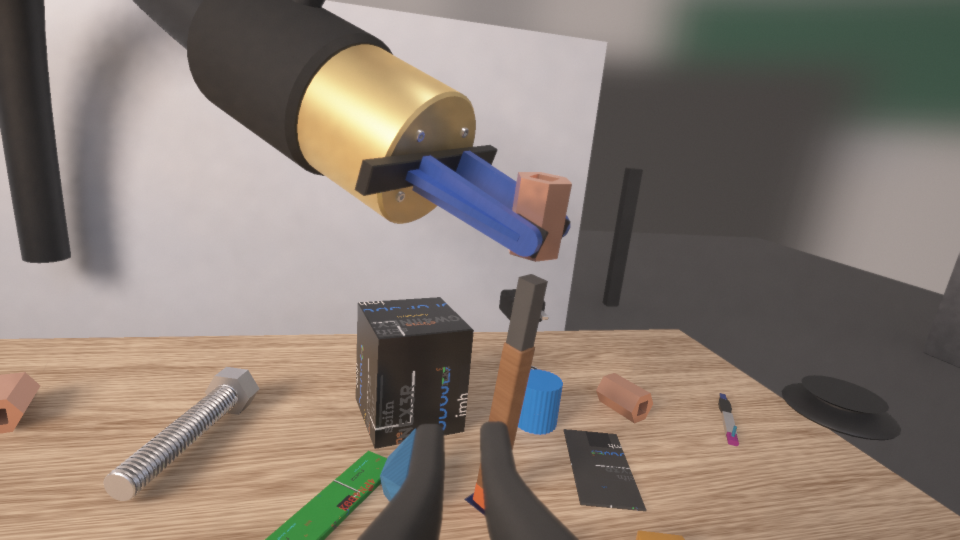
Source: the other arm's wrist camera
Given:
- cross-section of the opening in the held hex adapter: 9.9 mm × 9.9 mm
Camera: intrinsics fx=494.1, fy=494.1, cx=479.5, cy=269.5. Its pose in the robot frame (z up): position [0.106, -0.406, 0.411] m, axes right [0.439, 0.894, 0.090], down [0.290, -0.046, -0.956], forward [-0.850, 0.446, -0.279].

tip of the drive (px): (533, 279)
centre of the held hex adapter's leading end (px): (531, 252)
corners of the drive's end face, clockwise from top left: (518, 277), (531, 273), (548, 281), (535, 285)
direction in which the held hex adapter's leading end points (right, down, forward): [-0.12, 0.92, 0.38]
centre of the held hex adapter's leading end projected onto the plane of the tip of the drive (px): (526, 276)
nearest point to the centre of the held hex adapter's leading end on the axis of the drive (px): (538, 254)

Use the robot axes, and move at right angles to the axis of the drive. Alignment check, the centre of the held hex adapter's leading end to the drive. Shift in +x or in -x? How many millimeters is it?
+x, 3.4 mm

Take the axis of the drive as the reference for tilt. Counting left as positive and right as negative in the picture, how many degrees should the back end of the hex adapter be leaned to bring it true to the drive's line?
-2°

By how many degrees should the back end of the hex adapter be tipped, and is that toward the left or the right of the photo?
2°, toward the right.

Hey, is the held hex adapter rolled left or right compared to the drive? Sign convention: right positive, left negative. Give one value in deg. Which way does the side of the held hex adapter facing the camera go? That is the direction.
16

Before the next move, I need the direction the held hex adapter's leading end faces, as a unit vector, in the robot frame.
[-0.11, 0.02, -0.99]

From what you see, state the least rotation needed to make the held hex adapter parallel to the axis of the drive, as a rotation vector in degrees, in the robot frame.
[-3, -1, 0]

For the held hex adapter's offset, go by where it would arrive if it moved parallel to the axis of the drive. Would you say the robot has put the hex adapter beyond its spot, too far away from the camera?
Yes
